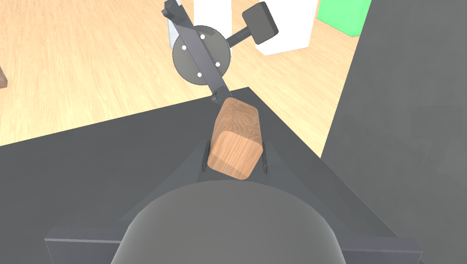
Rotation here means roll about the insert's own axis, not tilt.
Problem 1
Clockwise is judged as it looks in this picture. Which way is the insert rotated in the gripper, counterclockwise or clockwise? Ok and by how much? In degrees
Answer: clockwise, 23 degrees
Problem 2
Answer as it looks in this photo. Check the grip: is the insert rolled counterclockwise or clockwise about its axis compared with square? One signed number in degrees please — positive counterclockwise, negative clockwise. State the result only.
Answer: -23
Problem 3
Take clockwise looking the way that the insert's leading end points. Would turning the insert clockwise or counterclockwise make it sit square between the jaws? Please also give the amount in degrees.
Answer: counterclockwise, 23 degrees
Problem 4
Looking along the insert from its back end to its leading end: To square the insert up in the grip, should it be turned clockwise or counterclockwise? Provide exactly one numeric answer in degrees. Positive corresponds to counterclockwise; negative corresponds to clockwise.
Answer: 23
